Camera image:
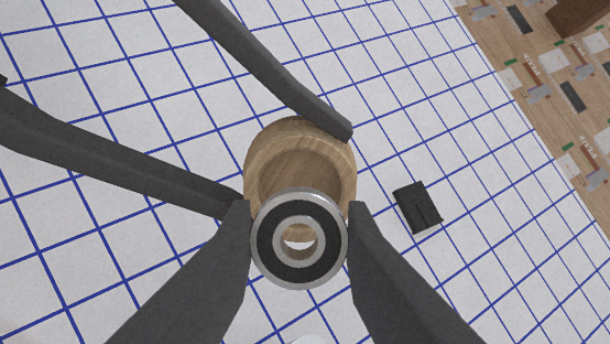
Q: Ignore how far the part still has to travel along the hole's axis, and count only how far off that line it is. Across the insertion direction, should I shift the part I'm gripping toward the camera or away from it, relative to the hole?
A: I should shift it toward the camera.
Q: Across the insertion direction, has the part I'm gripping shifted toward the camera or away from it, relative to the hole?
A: It has shifted away from the camera.
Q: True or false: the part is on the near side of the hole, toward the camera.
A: False
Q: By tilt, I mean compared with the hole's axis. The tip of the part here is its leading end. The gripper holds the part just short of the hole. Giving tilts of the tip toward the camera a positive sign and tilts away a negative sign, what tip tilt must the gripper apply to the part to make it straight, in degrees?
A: +12°
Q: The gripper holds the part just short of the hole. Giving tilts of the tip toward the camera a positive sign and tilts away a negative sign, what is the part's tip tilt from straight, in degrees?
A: -12°
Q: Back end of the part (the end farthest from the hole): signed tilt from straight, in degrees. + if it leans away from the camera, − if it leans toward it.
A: -12°
